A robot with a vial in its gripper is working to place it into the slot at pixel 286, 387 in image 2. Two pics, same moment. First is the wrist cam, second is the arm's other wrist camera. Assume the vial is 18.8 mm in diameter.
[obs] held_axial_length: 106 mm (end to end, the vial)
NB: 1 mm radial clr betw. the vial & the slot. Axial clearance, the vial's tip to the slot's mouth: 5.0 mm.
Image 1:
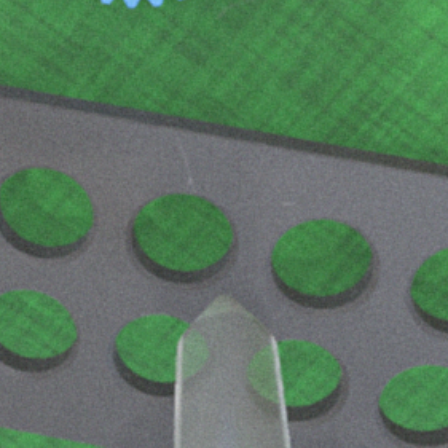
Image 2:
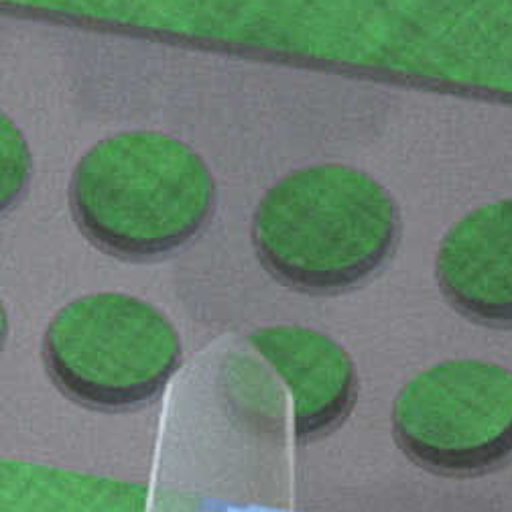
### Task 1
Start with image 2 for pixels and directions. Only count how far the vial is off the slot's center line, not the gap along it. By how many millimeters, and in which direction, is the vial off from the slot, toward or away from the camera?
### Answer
12 mm toward the camera
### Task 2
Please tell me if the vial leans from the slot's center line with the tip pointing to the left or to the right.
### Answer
Right
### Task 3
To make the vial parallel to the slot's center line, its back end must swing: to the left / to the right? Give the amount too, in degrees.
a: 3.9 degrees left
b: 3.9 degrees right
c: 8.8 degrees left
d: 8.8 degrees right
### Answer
b
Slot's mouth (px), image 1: (181, 242)
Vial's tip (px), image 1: (224, 304)
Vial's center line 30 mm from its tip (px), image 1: (229, 402)
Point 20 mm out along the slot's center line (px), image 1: (172, 296)
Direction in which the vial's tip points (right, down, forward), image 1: [0.02, -0.33, 0.94]
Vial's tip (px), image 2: (233, 343)
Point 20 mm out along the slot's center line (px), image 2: (295, 466)
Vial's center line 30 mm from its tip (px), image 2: (223, 467)
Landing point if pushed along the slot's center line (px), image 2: (232, 326)
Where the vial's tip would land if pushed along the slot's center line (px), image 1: (225, 291)
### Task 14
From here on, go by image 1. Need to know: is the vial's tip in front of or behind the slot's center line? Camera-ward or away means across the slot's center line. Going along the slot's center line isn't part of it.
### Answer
Behind
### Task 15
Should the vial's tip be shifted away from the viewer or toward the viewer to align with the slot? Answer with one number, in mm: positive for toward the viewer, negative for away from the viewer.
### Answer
10
